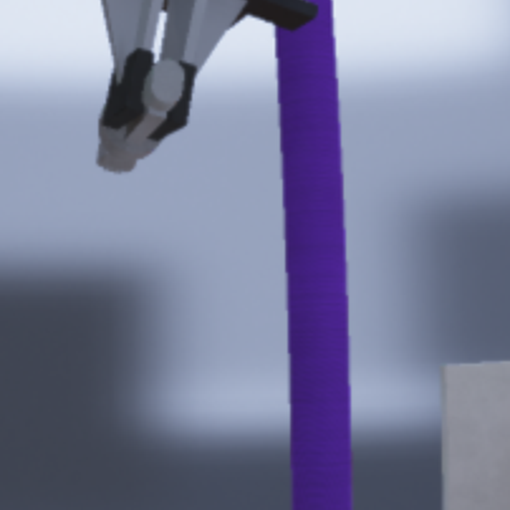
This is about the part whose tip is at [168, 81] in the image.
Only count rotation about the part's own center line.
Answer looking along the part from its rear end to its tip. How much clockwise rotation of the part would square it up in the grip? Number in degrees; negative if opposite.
0
